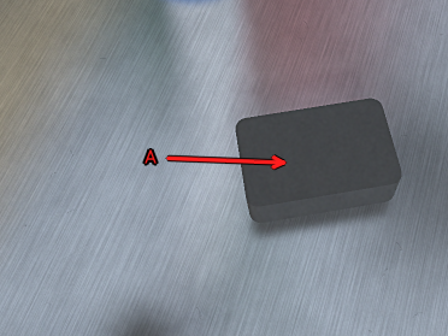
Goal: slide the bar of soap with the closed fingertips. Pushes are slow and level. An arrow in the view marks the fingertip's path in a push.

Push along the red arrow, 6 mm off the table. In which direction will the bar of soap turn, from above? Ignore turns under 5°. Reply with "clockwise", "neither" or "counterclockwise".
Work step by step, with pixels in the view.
The push goes from (168, 158) to (283, 162).
In the view, it goes mostly right.
The center of mass is at (316, 160). Projected to the push's height, it's at (315, 165).
The push's line passes through the center of mass.
Pushing right, through the center of mass, slides it with almost no turn.
Answer: neither
